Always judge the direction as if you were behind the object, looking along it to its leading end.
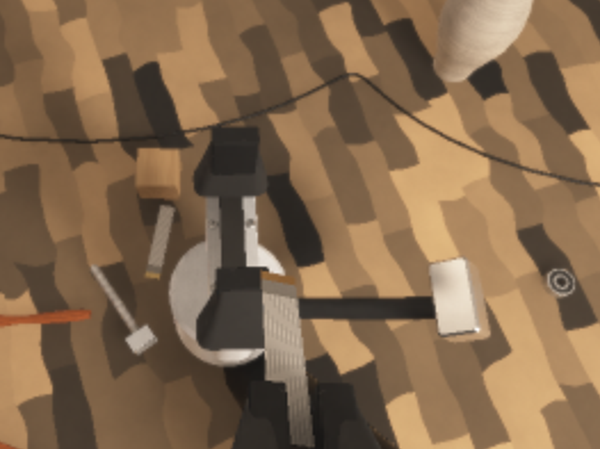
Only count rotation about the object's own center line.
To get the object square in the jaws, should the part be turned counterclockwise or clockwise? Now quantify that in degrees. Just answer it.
counterclockwise, 13°
